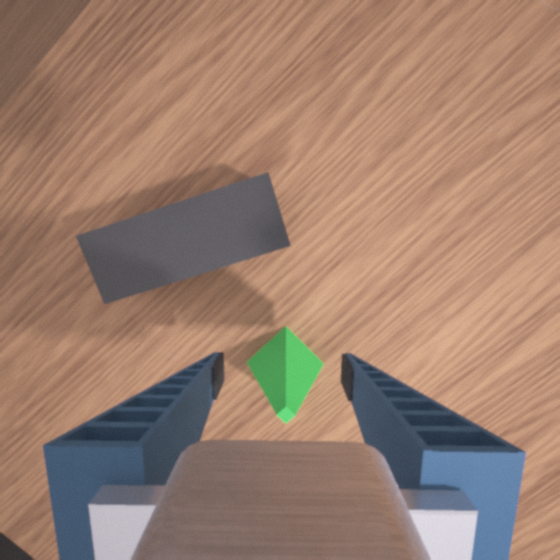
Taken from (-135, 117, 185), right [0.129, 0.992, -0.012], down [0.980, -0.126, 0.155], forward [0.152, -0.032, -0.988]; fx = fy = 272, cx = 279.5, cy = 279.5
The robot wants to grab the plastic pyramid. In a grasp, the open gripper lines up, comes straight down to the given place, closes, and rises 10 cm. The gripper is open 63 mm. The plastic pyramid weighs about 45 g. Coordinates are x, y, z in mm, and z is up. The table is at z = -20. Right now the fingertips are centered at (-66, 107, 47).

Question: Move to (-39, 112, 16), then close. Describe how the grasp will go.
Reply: It's held firmly, and lifts cleanly.
